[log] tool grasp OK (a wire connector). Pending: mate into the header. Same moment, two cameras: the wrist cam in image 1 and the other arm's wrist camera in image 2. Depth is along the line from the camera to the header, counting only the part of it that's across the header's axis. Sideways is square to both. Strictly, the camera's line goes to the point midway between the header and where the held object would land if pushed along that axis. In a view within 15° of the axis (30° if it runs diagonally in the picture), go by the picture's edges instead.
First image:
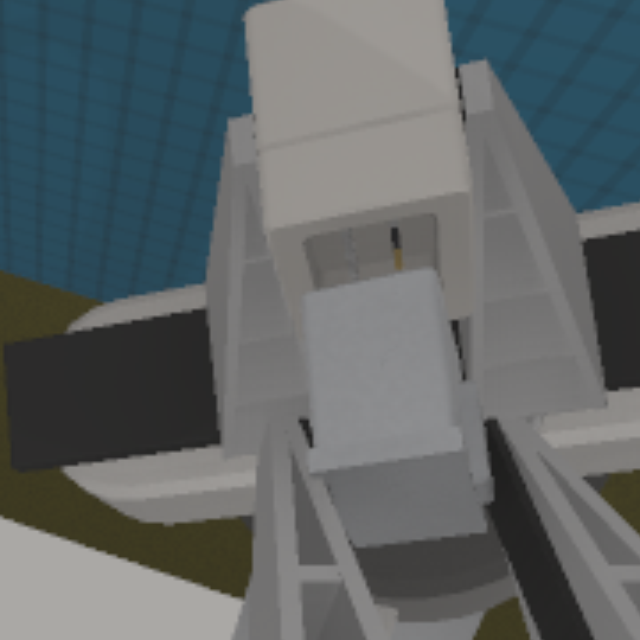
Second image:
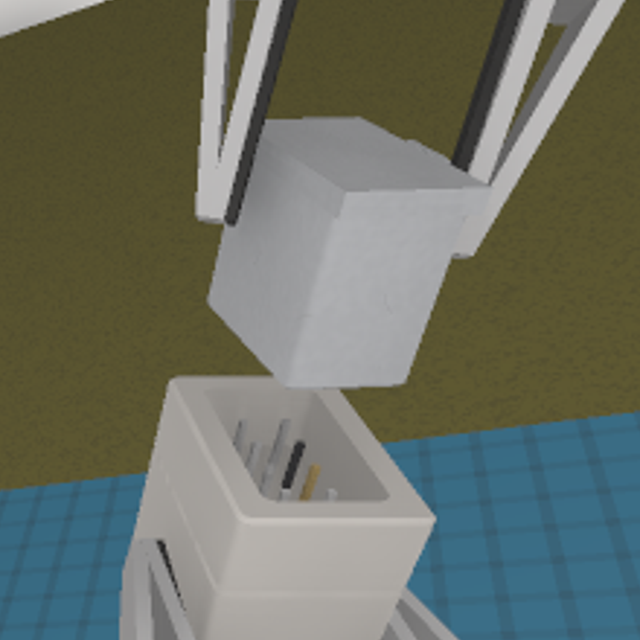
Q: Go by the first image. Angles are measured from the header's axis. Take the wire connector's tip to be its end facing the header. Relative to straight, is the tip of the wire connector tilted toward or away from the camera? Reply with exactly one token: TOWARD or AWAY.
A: AWAY
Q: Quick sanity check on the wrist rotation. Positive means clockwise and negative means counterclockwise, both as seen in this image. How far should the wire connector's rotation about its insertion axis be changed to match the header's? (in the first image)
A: 5°
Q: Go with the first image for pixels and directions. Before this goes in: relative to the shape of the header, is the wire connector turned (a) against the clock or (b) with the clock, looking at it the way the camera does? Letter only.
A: a
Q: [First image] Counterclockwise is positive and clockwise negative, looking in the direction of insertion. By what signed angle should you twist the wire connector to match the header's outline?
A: -5°
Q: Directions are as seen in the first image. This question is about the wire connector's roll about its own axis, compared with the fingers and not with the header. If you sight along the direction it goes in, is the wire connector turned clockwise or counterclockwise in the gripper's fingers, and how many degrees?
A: Counterclockwise, 28 degrees
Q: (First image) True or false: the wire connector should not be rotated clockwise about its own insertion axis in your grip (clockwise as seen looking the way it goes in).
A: False
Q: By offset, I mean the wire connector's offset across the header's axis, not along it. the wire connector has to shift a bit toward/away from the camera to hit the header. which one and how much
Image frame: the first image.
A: away, 4.8 mm
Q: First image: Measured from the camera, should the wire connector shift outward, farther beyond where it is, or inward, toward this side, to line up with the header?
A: Outward
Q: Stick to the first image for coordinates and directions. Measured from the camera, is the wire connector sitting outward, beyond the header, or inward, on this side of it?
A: Inward
